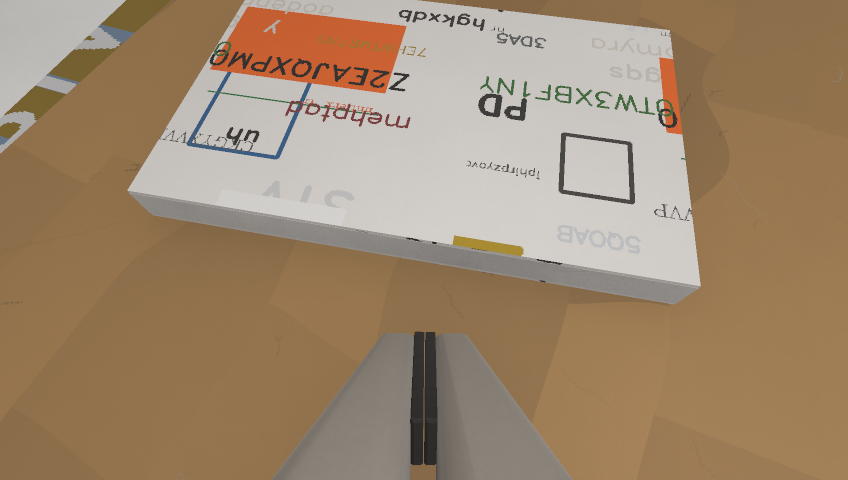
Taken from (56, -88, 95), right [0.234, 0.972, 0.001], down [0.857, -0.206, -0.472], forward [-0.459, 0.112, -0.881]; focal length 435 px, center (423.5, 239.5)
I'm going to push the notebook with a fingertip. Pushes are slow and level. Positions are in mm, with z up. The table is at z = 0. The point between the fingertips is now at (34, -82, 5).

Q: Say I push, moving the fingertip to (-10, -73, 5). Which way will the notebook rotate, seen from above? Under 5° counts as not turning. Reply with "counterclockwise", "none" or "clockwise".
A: none
